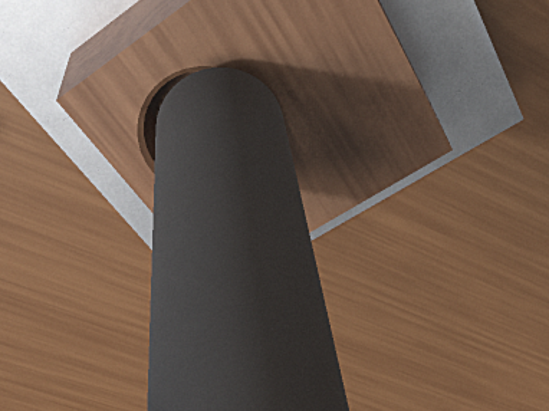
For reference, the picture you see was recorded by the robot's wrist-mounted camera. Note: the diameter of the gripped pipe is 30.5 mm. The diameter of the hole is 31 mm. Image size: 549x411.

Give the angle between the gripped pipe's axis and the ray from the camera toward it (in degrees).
25°
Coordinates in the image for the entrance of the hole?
x=206, y=135
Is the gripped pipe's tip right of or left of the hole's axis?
right
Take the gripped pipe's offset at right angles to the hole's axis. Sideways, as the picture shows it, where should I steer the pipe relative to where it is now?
Further left
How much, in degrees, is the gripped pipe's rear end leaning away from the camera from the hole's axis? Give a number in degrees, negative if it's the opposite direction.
0
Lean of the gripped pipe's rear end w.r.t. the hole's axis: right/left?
right
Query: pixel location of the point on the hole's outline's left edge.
x=143, y=135
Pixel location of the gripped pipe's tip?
x=220, y=132
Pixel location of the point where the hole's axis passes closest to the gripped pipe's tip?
x=206, y=150
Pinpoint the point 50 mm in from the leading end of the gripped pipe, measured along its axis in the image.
x=231, y=249
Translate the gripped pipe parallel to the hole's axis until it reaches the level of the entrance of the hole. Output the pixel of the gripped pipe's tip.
x=220, y=118
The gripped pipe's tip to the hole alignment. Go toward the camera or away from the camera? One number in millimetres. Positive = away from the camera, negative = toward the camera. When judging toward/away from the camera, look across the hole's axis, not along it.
4
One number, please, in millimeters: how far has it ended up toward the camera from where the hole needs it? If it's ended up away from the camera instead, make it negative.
+4 mm
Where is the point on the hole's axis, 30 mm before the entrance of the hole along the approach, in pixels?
x=206, y=197
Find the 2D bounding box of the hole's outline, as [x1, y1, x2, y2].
[143, 72, 267, 192]
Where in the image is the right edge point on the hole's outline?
x=268, y=135
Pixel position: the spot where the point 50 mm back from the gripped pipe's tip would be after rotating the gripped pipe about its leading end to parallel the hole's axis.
x=224, y=250
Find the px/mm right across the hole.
4.0
